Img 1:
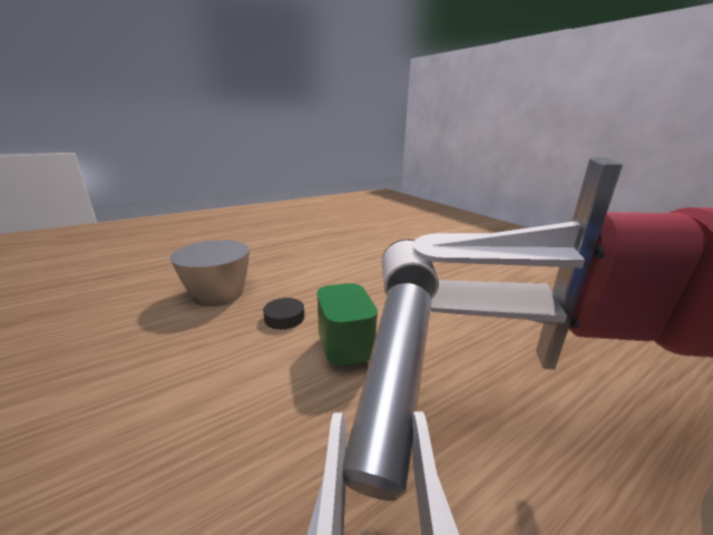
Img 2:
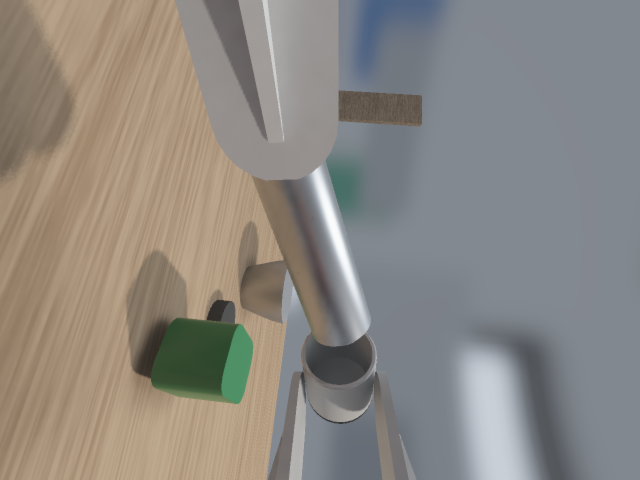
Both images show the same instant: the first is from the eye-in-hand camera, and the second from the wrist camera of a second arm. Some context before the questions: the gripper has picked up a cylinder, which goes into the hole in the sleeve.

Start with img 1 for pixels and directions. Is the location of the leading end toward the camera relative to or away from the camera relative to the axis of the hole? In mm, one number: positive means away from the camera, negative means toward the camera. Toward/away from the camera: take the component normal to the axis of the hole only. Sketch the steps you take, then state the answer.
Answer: Img 1: leading end at (409, 295), hole at (411, 286)
Img 2: leading end at (342, 329), hole at (338, 351)
Let g be the gap along the axis, d the offset away from img 1's camera, and s the offset to the right in img 1
s ≈ -1.5 mm
In img 1 it looks 3.4 mm out along the axis: 0.55 g + 0.83 d + 0.01 s = 3.4
In img 2 it looks 1.5 mm across the axis (right is positive): -0.98 d + 0.19 s = 1.5
Solving: g = 9.0 mm, d = -1.8 mm
Final answer: -1.8
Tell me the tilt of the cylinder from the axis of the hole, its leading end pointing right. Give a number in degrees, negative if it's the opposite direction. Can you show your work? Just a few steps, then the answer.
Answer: Leading end at (409, 295)
50 mm back along its center line: (385, 417)
If it were straight, that would be at (430, 397)
The difference has a component of 50.2 px left
At about 3.45 px/mm, that's 50.2 / 3.45 = 14.6 mm
Its back end leans asin(14.6 / 50) = 17° that way, so its leading end points right
Final answer: 17
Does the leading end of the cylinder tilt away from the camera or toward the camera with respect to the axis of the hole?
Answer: Toward
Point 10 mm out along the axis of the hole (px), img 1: (414, 299)
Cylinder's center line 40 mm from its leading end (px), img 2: (301, 205)
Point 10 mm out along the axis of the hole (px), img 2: (338, 332)
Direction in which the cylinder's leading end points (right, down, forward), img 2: [0.29, 0.89, 0.36]
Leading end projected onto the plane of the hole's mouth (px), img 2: (343, 346)
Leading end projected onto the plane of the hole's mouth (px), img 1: (407, 283)
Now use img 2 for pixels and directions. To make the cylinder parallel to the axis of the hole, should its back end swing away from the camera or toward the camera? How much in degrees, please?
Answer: Toward, 15°
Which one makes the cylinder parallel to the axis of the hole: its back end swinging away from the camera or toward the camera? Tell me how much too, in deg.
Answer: Toward, 15°
